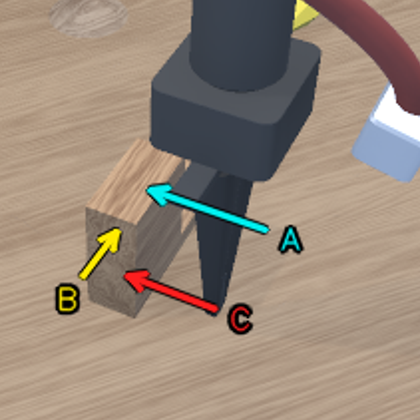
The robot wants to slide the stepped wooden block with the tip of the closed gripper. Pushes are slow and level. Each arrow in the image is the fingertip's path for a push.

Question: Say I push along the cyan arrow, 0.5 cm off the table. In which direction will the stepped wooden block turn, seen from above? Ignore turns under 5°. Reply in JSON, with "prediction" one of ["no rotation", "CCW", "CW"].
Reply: {"prediction": "CCW"}
